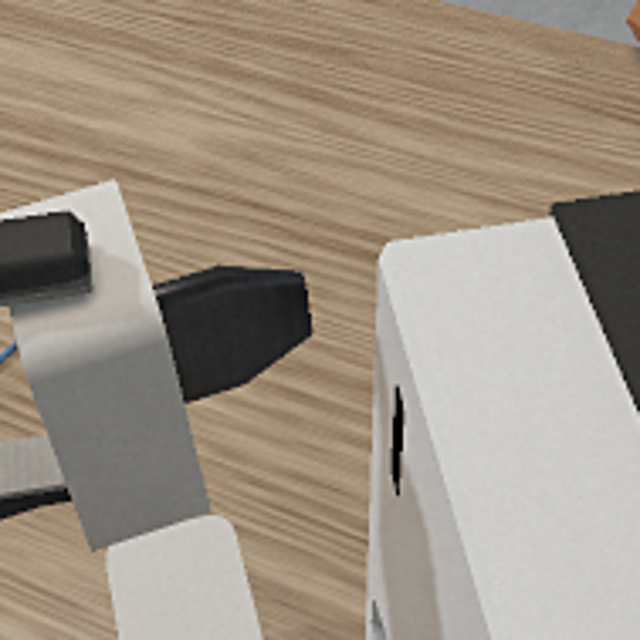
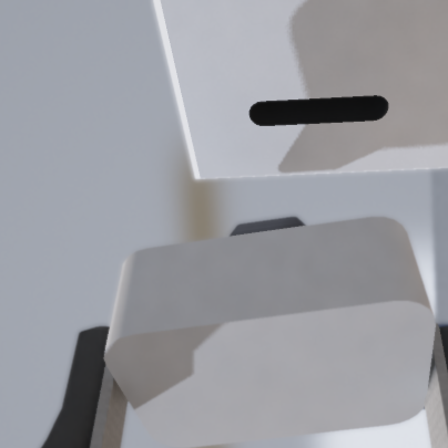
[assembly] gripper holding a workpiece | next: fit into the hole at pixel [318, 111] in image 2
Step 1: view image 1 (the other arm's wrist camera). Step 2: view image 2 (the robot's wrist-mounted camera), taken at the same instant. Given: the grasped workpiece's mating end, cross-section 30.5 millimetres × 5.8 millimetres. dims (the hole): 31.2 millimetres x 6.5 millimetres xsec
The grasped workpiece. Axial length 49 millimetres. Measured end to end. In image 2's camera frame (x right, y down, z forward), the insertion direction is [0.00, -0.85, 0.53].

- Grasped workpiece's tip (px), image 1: [307, 303]
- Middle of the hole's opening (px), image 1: [397, 442]
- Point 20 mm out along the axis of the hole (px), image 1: [285, 460]
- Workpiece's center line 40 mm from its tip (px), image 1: [93, 370]
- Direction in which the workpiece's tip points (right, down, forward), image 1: [0.95, -0.28, 0.14]
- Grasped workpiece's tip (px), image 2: [267, 224]
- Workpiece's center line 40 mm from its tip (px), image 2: [274, 347]
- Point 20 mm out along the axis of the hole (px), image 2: [322, 172]
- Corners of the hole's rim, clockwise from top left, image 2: [248, 101], [389, 94], [385, 120], [251, 126]
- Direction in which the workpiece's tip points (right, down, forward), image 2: [-0.05, -0.76, 0.65]
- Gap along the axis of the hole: 12 mm
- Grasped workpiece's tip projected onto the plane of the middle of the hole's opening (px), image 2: [267, 192]
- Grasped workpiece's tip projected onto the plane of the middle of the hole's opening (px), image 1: [369, 293]
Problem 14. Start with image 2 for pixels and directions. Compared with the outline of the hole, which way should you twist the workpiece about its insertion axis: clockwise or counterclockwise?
Twist it clockwise.
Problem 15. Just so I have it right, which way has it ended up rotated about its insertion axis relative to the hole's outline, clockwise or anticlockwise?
Anticlockwise
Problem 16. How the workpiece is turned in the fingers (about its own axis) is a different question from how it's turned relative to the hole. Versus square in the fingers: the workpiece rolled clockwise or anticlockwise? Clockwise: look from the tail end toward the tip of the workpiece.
Anticlockwise
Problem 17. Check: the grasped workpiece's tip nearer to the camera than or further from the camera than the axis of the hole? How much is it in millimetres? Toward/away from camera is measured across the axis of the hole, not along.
Further, 24 mm
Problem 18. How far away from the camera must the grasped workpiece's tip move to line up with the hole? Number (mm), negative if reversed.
-24
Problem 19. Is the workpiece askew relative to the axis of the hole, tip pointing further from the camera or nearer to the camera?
Further
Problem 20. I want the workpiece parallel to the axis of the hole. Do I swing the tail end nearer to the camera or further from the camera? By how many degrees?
Further, 8.5 degrees
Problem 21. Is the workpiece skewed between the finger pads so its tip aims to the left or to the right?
Left
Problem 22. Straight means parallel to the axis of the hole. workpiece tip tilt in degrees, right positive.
-3.0
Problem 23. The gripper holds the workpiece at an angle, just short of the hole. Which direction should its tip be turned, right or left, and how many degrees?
Right, 3.0 degrees
